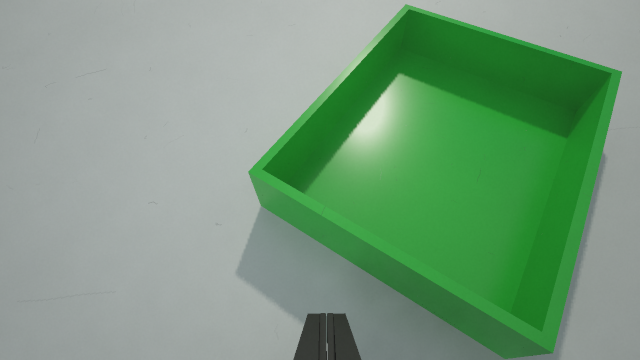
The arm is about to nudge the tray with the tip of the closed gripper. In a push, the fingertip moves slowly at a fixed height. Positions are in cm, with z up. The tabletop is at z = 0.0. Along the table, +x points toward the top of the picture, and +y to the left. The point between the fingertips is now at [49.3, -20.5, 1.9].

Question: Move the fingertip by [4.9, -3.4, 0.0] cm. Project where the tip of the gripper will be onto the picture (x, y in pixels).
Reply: [407, 198]

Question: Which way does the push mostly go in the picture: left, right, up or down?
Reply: up

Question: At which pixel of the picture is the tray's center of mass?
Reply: [439, 145]

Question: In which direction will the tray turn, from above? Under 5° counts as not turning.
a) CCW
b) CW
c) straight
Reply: c

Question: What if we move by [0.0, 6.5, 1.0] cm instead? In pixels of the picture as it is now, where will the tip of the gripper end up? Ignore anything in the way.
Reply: [117, 321]

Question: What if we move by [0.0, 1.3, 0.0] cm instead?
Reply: [288, 325]

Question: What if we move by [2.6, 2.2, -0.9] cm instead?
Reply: [270, 260]
